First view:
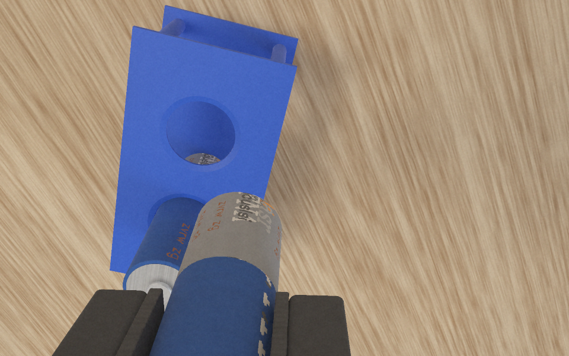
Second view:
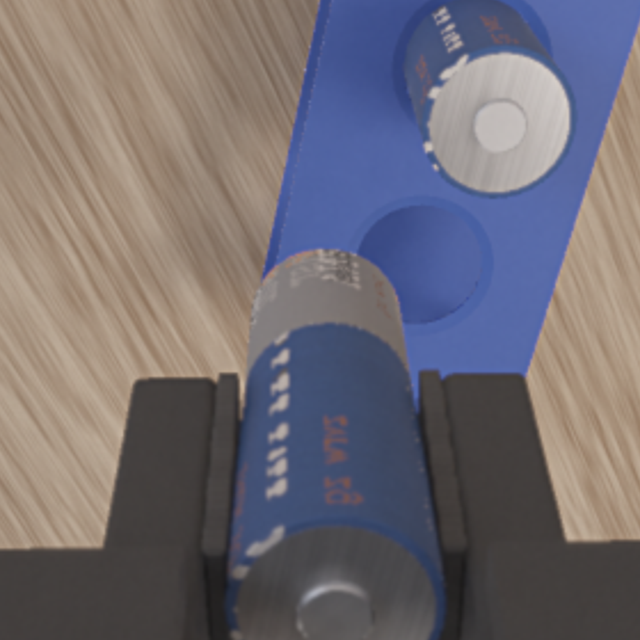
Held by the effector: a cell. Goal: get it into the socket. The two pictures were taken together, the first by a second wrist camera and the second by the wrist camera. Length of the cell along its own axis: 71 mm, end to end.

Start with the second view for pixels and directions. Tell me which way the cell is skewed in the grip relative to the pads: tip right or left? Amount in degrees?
0°
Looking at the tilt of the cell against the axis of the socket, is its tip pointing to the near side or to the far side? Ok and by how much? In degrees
0°
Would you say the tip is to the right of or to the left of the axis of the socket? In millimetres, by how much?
Left, 15.2 mm
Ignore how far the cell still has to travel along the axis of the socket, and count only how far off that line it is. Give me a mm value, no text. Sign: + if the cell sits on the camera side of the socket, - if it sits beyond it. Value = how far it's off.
9.8
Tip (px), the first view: [239, 228]
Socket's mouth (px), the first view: [200, 135]
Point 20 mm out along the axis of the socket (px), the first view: [187, 163]
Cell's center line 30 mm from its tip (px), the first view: [221, 314]
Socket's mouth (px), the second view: [418, 267]
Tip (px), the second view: [325, 318]
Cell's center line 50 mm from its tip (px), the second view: [332, 501]
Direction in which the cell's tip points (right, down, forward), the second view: [0.00, -0.47, 0.88]
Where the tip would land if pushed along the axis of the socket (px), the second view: [322, 224]
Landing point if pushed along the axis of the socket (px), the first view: [253, 159]
